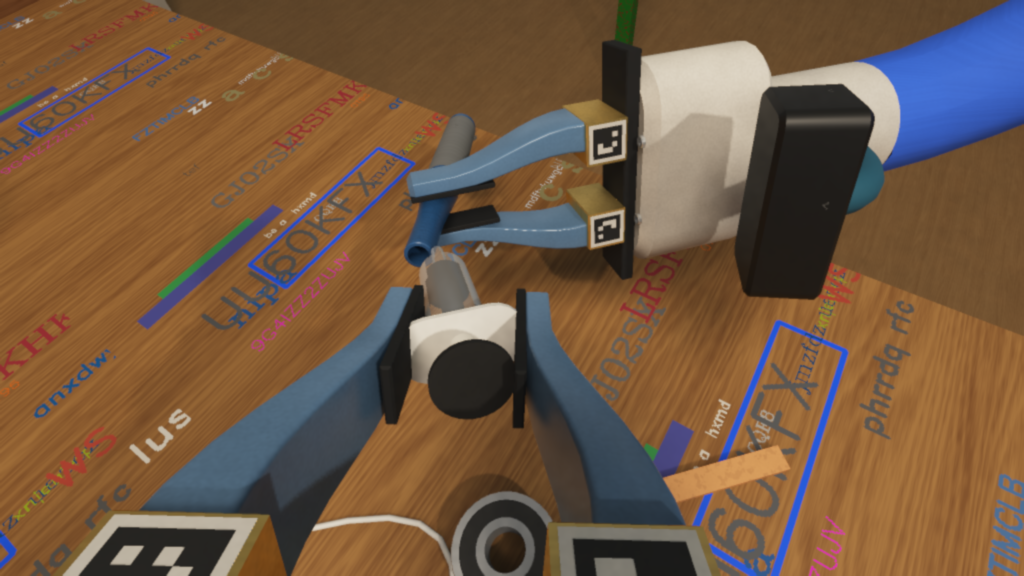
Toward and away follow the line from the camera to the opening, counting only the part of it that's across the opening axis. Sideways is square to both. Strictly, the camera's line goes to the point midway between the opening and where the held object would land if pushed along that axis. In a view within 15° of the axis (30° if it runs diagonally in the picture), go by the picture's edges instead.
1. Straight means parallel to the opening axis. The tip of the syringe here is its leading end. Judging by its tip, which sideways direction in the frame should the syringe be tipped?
Right
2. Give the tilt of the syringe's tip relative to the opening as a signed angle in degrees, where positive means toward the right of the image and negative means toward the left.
-9°
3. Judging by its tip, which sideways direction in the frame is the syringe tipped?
Left
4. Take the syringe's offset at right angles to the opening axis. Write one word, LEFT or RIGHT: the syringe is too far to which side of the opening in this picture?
RIGHT
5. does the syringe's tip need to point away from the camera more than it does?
no
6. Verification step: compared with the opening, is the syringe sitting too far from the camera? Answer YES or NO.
NO
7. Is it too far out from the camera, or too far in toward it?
Too far in toward the camera, 5 mm.
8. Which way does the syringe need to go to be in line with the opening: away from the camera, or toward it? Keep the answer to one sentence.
It needs to go away from the camera.
